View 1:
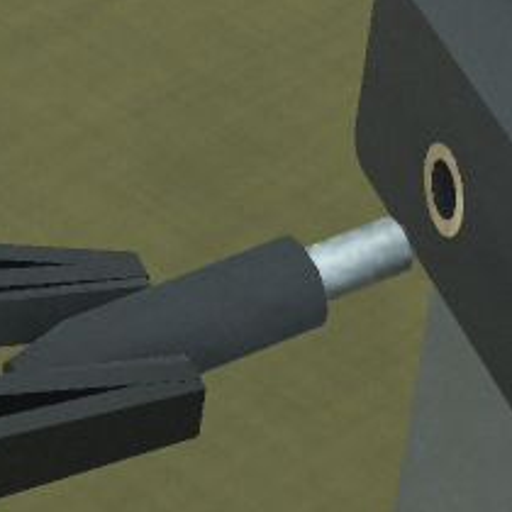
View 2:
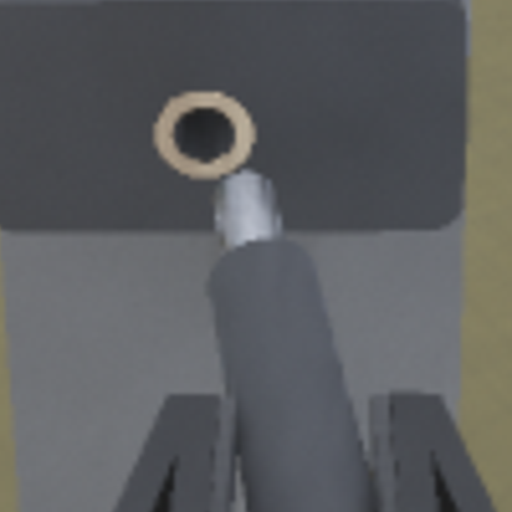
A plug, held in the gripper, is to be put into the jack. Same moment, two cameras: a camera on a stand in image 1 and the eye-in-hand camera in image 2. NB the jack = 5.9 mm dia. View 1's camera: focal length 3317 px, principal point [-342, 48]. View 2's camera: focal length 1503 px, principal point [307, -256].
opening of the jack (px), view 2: [204, 134]
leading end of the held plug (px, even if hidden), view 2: [242, 190]
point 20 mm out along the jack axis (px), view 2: [189, 268]
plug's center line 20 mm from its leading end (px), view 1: [217, 314]
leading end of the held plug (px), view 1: [404, 240]
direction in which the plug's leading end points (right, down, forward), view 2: [-0.19, -0.42, 0.89]
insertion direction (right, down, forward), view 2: [-0.01, -0.28, 0.96]
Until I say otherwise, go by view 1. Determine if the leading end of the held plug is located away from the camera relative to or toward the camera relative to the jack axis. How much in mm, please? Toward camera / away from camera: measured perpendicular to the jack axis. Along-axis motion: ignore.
1.1 mm toward
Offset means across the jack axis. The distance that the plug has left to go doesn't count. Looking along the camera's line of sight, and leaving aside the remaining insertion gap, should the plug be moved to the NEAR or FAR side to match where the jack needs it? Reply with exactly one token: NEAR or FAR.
FAR
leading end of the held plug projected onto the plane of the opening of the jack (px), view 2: [244, 159]
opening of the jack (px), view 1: [443, 189]
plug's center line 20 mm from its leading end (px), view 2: [280, 364]
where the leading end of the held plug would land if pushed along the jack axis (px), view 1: [454, 234]
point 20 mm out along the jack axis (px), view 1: [243, 214]
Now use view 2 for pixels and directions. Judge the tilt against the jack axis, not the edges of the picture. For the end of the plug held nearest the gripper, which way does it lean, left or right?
right
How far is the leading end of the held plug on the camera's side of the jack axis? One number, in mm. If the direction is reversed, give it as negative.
-2.3
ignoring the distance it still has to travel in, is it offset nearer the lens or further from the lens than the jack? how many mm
further from the lens, 2.3 mm
